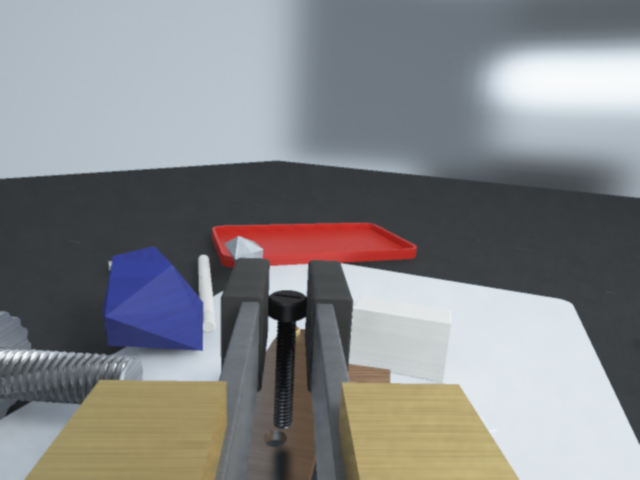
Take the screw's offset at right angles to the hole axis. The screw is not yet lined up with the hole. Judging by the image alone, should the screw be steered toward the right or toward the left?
Toward the left
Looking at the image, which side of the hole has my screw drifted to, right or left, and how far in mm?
Right, 1.9 mm
